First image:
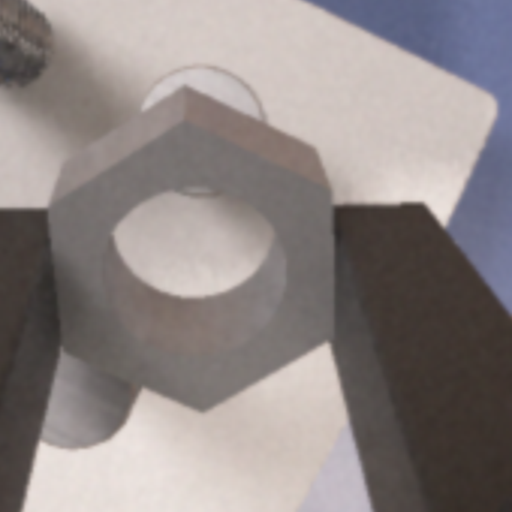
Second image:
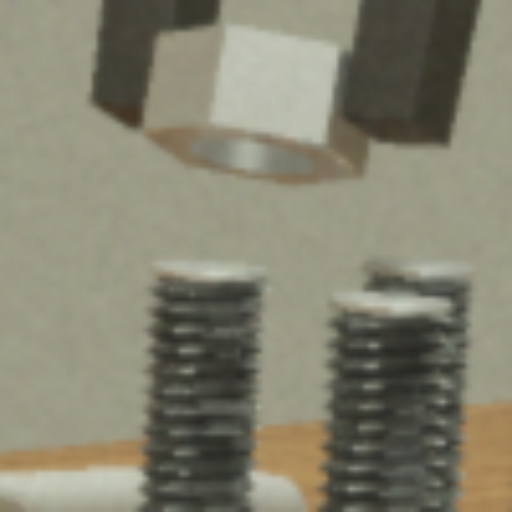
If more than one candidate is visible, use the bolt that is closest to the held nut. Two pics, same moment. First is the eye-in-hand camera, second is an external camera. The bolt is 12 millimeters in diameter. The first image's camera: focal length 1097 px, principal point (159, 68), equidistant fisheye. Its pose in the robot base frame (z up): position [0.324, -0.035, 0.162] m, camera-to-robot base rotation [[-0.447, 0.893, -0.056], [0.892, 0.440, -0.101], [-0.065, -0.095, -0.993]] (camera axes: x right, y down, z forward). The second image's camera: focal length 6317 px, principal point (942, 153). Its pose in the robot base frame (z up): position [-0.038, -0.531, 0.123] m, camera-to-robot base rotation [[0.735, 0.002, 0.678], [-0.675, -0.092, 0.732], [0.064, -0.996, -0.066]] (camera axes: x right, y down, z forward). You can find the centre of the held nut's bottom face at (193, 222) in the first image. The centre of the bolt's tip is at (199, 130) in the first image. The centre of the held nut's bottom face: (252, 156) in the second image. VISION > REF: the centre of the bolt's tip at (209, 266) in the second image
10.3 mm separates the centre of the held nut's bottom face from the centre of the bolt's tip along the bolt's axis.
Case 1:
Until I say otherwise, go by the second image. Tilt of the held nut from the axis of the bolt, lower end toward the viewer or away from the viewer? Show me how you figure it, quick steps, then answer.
If it were straight, the held nut would be seen about 86° from end-on
It's seen about 103° from end-on
Its upper end leans 103 - 86 = 17° away from the viewer, so its lower end points toward the viewer
Final answer: toward
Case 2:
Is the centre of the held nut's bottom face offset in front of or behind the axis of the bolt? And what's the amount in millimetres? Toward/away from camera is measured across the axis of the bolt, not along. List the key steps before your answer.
Lower end at (252, 156), bolt at (209, 266)
Gap along the axis ≈ 10.3 mm
Pushed straight on, it lands at (246, 262)
Its miss has a component of 6.2 px away from the viewer
Scale that way ≈ 0.93 px/mm
Offset = 6.2 / 0.93 = 6.7 mm
Final answer: 6.7 mm behind
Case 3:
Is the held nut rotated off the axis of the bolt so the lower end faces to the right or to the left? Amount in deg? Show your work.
Lower end at (252, 156)
10 mm back along its center line: (269, 58)
If it were straight, that would be at (258, 54)
The difference has a component of 11.3 px to the right
At about 10.32 px/mm, that's 11.3 / 10.32 = 1.1 mm
Its upper end leans asin(1.1 / 10) = 6° that way, so its lower end points to the left
Final answer: 6 degrees left
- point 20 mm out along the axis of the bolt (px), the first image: (191, 119)
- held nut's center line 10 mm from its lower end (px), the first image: (194, 274)
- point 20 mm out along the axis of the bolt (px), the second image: (221, 59)
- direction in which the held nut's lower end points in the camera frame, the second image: [-0.14, 0.96, -0.24]
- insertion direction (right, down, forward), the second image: [-0.06, 1.00, 0.07]
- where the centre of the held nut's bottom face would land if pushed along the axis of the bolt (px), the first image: (197, 217)
